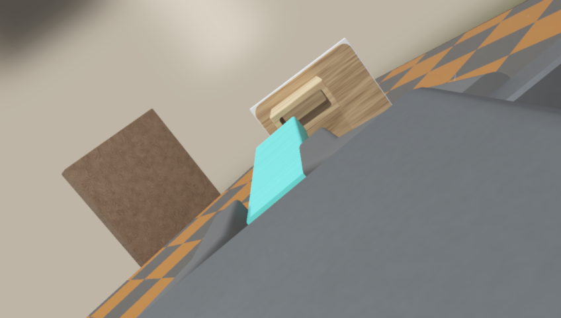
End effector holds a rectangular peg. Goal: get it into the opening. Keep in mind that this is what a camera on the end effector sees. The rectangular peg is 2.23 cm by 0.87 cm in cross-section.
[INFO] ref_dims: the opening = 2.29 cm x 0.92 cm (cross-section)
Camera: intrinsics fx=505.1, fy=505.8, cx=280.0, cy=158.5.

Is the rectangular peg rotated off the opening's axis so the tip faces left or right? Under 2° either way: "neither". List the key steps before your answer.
Tip at (280, 139)
50 mm back along its center line: (283, 168)
If it were straight, that would be at (280, 164)
The difference has a component of 2.9 px right
At about 2.94 px/mm, that's 2.9 / 2.94 = 1.0 mm
Its tail end leans asin(1.0 / 50) = 1° that way, so its tip points left
=> neither
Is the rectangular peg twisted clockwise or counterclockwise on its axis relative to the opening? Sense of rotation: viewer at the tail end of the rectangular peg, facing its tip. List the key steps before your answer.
Across its tip, its midline runs from (261, 156) to (300, 123)
Matched to the opening, that would run from (260, 154) to (301, 124)
So it's rolled about 4° counterclockwise
=> counterclockwise
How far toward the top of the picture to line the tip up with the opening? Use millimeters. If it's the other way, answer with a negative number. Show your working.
Tip at (280, 139), opening at (305, 112)
Gap along the axis ≈ 4.1 mm
Pushed straight in, it lands at (280, 138)
Its miss has a component of 26.0 px toward the bottom of the picture
Scale that way ≈ 2.25 px/mm
Offset = 26.0 / 2.25 = 11.6 mm
=> 11.6
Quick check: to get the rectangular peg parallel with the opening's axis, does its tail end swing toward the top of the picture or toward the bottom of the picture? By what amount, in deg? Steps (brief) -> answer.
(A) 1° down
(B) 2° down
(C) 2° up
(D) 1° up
Tip at (280, 139)
50 mm back along its center line: (283, 168)
If it were straight, that would be at (280, 164)
The difference has a component of 4.3 px toward the bottom of the picture
At about 2.87 px/mm, that's 4.3 / 2.87 = 1.5 mm
Its tail end leans asin(1.5 / 50) = 2° that way, so its tip points toward the top of the picture
=> C
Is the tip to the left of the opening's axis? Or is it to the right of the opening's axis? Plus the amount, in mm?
left, 10.8 mm
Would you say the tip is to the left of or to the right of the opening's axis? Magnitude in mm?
left, 10.8 mm
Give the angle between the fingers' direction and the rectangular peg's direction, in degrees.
4°
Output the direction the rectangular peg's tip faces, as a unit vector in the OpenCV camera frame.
[-0.02, -0.24, 0.97]
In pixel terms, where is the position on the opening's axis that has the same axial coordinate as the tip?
(305, 113)
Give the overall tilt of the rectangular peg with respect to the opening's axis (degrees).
2°
